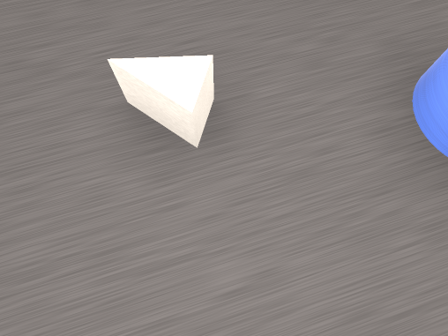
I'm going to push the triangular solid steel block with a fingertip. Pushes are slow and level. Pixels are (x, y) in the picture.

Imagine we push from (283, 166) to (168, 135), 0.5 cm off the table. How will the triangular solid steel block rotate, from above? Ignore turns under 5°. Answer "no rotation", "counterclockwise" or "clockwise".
clockwise
